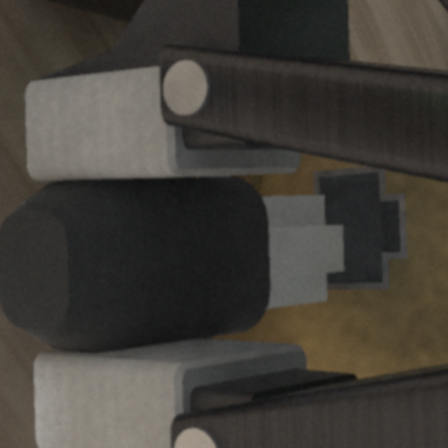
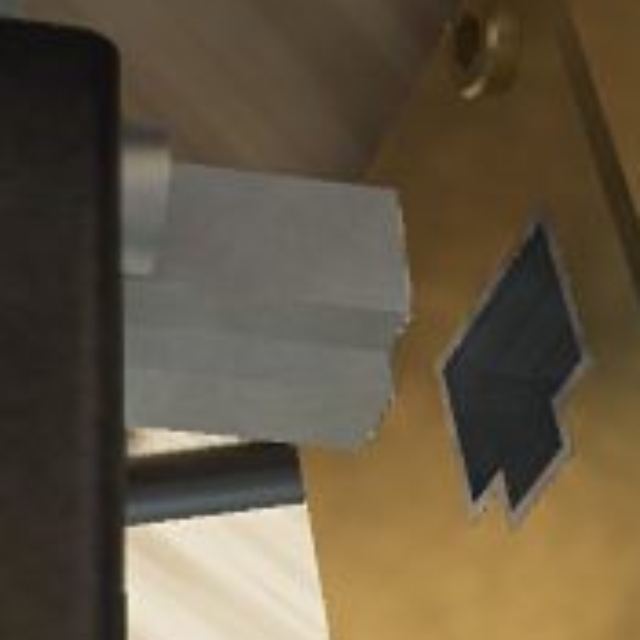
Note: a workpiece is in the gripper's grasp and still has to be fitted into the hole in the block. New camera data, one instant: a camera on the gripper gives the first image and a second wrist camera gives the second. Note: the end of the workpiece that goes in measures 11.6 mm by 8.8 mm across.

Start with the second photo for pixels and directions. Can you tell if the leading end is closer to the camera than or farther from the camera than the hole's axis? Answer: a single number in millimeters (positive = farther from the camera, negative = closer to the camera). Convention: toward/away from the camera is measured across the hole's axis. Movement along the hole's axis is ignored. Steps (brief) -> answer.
The second photo: leading end at (370, 319), hole at (508, 364)
The first photo: leading end at (300, 247), hole at (350, 228)
Let g be the gap along the axis, d the offset away from the second photo's camera, and s the offset downward in the second photo
s ≈ -1.5 mm
In the second photo it looks 6.4 mm out along the axis: 0.9 g + 0.44 d = 6.4
In the first photo it looks 2.4 mm across the axis (down is positive): 0.87 d + 0.49 s = 2.4
Solving: g = 5.3 mm, d = 3.6 mm
Answer: 3.6
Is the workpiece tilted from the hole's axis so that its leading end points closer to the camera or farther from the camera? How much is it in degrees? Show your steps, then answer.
If it were straight, the workpiece would be seen about 68° from end-on
It's seen about 73° from end-on
Its tail end leans 73 - 68 = 5° farther from the camera, so its leading end points closer to the camera
Answer: Closer, 5°
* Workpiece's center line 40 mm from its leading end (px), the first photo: (55, 268)
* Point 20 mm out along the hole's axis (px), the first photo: (257, 224)
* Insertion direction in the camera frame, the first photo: [0.69, 0.03, 0.73]
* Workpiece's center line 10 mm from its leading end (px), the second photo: (164, 295)
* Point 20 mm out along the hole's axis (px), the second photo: (88, 330)
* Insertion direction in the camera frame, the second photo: [0.96, 0.13, 0.23]
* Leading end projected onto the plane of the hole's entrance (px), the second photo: (475, 327)
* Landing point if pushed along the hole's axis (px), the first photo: (324, 248)
